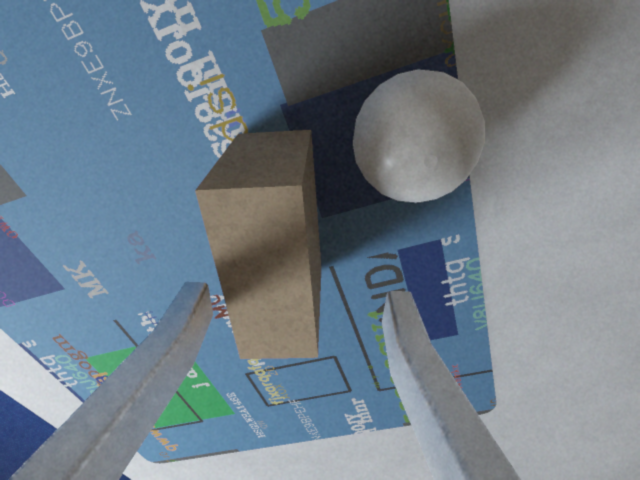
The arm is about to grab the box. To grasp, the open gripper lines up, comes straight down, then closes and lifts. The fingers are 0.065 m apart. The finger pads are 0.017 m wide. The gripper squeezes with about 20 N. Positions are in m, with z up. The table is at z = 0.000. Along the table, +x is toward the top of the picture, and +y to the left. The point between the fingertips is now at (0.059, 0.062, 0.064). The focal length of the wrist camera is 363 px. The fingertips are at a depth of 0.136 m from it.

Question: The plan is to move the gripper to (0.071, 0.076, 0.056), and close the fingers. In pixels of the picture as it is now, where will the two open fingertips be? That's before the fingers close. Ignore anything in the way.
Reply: (176, 261) and (349, 268)

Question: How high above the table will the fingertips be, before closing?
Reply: 0.056 m

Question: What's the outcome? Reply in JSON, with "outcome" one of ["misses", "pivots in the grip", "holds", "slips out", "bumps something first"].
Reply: {"outcome": "holds"}

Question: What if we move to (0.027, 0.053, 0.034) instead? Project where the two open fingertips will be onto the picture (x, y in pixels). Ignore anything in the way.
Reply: (256, 309) and (389, 315)

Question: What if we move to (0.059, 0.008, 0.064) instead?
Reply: (356, 303) and (532, 310)
